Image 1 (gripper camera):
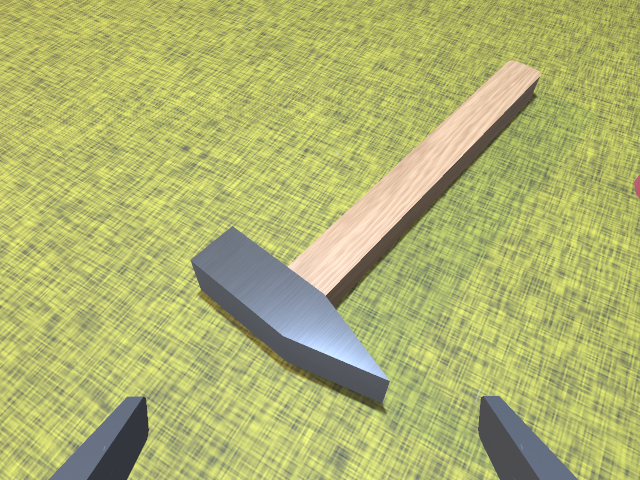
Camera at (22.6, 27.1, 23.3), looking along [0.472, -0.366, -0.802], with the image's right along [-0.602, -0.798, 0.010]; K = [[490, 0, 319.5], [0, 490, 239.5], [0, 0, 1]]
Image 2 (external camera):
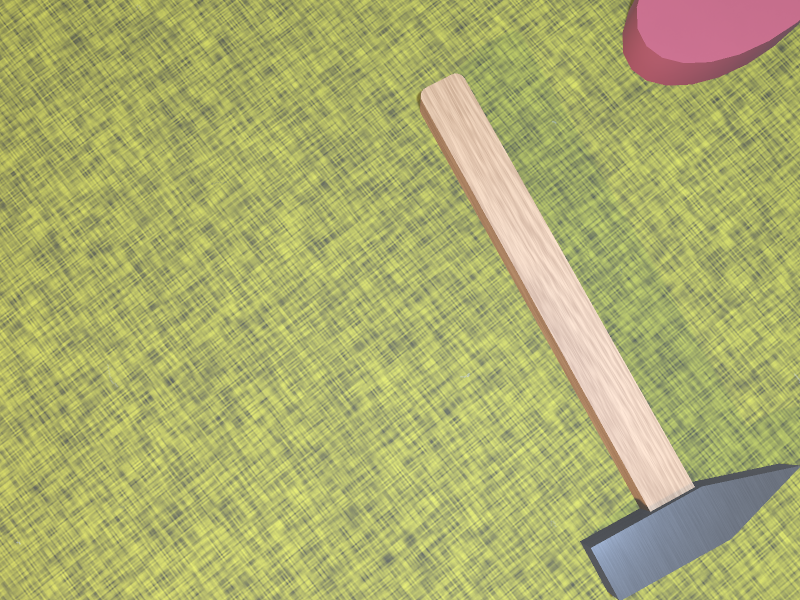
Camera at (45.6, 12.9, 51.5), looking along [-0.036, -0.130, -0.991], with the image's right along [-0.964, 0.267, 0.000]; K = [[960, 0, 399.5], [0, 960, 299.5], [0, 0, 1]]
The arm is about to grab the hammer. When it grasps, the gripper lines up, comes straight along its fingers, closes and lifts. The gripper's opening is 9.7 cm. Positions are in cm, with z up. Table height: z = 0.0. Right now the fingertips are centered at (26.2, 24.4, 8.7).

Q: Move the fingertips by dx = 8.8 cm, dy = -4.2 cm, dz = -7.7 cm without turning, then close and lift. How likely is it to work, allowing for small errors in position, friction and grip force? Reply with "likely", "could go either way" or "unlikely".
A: could go either way
